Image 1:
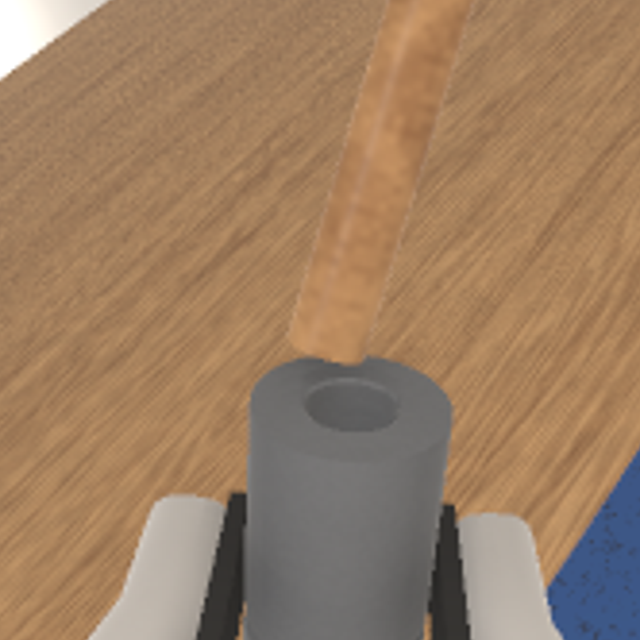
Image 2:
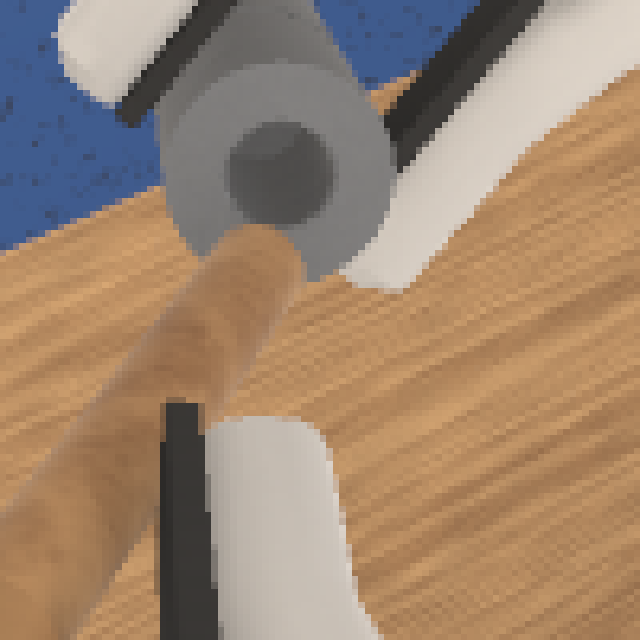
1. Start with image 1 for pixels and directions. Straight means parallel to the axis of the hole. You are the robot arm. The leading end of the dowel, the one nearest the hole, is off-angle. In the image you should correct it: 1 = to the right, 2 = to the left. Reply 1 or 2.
1
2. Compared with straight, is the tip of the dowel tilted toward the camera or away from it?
The tip is tilted 14° toward the camera.
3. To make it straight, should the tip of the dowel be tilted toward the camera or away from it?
The tip should be tilted 14° away from the camera.
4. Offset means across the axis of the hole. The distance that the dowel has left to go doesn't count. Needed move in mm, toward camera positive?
6 mm
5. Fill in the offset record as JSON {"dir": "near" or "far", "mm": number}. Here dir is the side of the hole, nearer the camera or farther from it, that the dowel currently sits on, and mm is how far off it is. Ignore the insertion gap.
{"dir": "far", "mm": 6}
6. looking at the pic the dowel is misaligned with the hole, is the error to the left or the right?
to the left
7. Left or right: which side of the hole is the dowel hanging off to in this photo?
left
